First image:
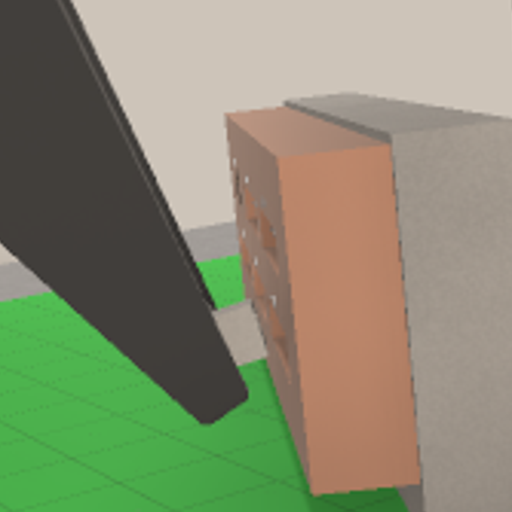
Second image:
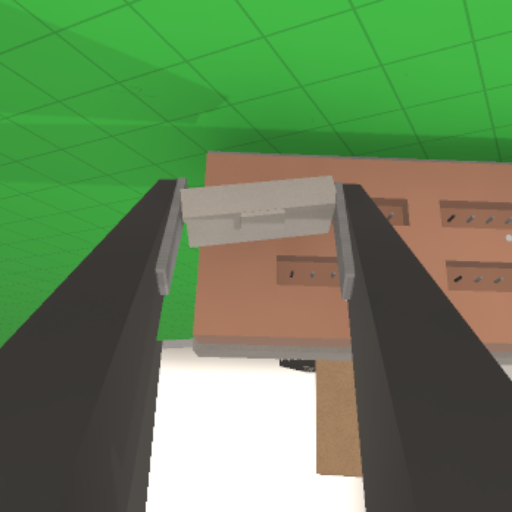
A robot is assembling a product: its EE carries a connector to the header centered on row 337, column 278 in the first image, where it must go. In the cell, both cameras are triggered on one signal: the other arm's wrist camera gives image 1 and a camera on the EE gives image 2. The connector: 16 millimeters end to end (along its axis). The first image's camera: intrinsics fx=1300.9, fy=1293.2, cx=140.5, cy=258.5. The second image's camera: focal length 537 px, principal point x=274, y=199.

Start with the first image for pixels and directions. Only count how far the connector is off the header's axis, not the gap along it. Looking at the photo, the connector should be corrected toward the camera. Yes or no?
No
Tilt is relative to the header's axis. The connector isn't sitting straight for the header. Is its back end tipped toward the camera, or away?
Away
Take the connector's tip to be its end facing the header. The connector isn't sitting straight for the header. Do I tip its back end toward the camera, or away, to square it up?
Toward
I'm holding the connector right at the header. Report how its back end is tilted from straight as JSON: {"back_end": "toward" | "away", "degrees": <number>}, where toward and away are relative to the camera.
{"back_end": "away", "degrees": 4}
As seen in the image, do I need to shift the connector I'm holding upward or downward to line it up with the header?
downward
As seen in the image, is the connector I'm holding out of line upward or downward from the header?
upward
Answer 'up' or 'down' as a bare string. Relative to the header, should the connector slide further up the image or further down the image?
down
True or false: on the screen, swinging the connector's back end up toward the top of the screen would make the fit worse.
False
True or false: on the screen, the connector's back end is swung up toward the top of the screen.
False
